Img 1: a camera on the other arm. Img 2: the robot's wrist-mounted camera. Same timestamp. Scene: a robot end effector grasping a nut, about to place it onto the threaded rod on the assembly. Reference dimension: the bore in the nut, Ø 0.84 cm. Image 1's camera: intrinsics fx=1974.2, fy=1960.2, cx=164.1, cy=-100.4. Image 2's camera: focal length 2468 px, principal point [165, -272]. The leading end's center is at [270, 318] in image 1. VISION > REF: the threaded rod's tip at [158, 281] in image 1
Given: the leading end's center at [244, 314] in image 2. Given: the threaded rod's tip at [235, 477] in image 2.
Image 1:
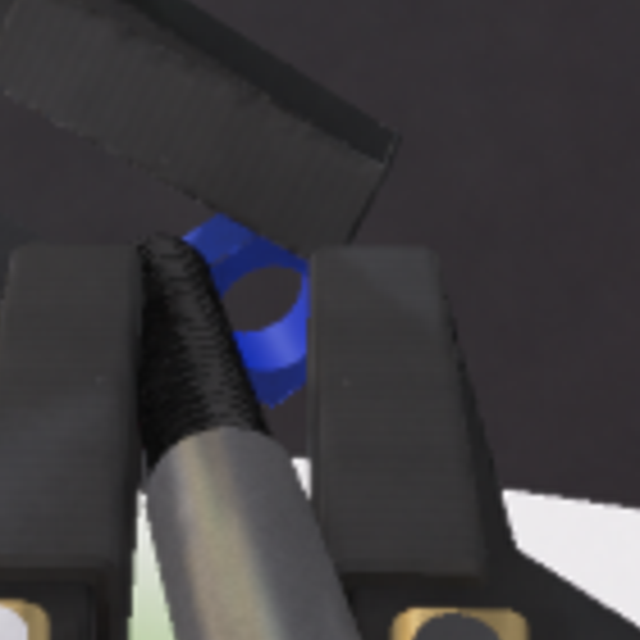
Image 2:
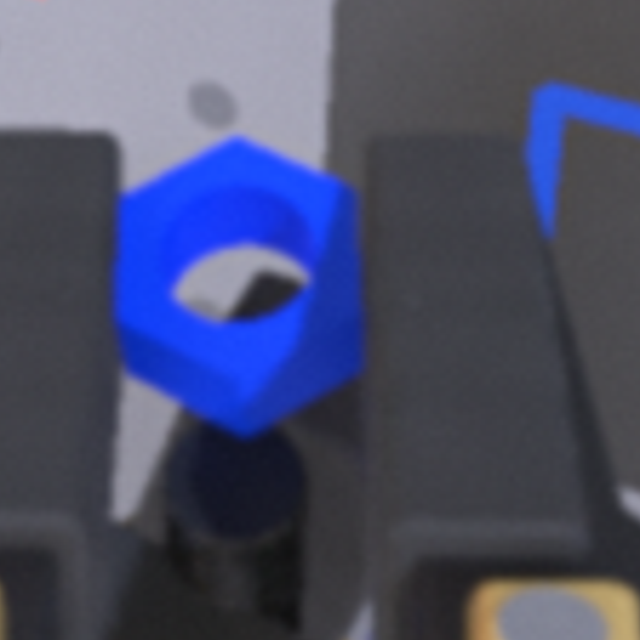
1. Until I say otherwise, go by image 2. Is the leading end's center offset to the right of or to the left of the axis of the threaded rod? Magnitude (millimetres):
0.6 mm right

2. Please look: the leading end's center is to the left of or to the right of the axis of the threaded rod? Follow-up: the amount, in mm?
0.6 mm right

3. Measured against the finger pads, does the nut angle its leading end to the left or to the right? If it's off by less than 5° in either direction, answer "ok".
ok

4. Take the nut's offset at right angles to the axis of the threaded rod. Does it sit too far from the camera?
Yes.

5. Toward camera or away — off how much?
9.4 mm away from the camera.

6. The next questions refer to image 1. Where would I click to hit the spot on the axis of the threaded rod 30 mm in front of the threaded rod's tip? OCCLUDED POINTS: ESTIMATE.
[114, 135]

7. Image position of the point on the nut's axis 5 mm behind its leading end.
[255, 292]

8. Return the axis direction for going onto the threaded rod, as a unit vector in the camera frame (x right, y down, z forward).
[0.13, 0.25, -0.96]

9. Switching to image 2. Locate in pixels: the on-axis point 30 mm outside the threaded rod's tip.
[232, 167]

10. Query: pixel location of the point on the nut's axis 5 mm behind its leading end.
[239, 269]

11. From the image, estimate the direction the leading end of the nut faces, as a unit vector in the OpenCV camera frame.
[0.08, 0.66, 0.74]

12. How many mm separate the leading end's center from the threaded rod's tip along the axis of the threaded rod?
0.6 mm

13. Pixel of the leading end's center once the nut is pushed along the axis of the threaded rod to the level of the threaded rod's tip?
[244, 319]

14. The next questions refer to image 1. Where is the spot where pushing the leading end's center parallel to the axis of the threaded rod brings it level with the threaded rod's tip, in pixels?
[271, 321]

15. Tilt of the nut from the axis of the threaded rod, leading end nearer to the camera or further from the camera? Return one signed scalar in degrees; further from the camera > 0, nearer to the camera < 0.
-1.2
